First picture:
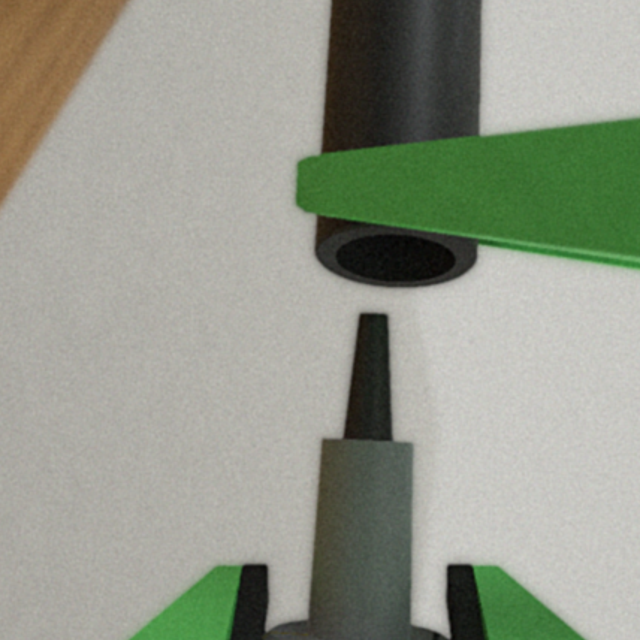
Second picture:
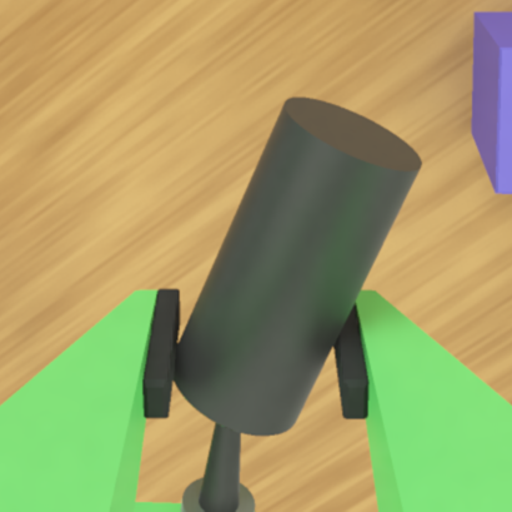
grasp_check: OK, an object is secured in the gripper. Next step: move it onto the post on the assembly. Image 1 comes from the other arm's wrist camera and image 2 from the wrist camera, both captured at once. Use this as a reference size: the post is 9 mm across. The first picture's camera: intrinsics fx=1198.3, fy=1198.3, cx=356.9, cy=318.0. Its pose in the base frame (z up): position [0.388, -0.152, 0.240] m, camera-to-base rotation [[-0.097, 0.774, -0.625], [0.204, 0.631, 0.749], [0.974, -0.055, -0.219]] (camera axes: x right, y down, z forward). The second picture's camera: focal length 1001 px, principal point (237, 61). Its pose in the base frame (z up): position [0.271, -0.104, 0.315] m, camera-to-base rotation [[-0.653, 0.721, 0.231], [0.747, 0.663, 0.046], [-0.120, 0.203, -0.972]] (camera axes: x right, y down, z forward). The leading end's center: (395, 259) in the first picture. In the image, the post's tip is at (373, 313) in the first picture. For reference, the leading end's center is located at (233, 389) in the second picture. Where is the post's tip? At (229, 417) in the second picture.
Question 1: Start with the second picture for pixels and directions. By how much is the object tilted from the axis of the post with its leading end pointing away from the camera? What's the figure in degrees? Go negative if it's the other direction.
-3
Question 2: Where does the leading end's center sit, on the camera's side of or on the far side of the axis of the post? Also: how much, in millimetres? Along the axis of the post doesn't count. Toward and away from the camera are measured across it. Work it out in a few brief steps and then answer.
The second picture: leading end at (233, 389), post at (229, 417)
The first picture: leading end at (395, 259), post at (373, 313)
Let g be the gap along the axis, d the offset away from the second picture's camera, and s the offset to the right in the second picture
s ≈ 0.1 mm
In the second picture it looks 2.8 mm out along the axis: 0.8 g + 0.6 d = 2.8
In the first picture it looks 1.7 mm across the axis (right is positive): -0.99 d + 0.16 s = 1.7
Solving: g = 4.8 mm, d = -1.7 mm
So: 1.7 mm to the camera's side
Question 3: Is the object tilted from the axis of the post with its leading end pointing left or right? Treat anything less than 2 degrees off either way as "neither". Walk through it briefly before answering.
Leading end at (233, 389)
30 mm back along its center line: (351, 136)
If it were straight, that would be at (267, 118)
The difference has a component of 86.5 px right
At about 10.53 px/mm, that's 86.5 / 10.53 = 8.2 mm
Its rear end leans asin(8.2 / 30) = 16° that way, so its leading end points left
So: left
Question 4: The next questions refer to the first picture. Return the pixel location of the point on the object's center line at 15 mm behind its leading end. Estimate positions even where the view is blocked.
(401, 108)
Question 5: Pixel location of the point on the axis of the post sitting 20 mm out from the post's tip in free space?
(384, 86)
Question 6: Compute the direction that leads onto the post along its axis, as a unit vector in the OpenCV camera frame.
[-0.05, 1.00, -0.07]
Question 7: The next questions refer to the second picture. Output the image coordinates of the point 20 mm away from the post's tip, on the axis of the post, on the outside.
(250, 249)
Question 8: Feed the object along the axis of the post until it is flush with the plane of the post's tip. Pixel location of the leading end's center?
(228, 427)
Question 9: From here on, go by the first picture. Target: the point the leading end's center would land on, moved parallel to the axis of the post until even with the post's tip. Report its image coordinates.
(393, 313)
